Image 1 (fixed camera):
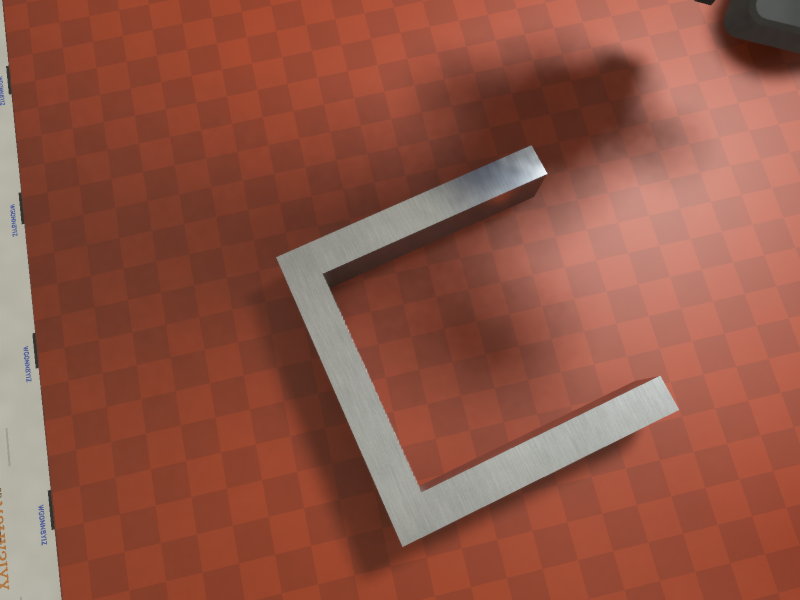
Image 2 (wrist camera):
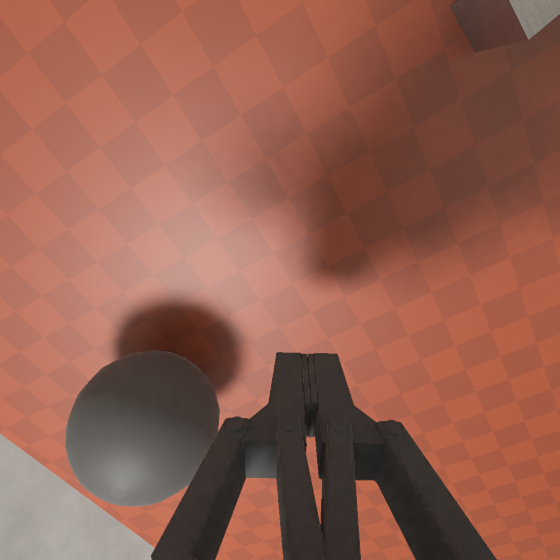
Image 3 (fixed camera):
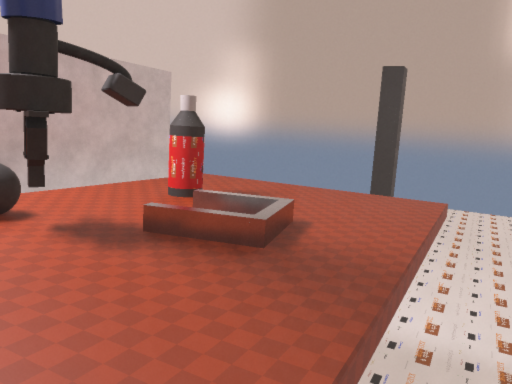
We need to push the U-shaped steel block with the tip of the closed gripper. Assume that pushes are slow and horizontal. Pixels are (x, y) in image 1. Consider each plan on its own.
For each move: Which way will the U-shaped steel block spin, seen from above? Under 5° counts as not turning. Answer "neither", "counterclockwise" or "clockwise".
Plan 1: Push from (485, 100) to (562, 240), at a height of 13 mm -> clockwise
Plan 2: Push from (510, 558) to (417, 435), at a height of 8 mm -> clockwise
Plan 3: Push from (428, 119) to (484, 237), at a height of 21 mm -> clockwise
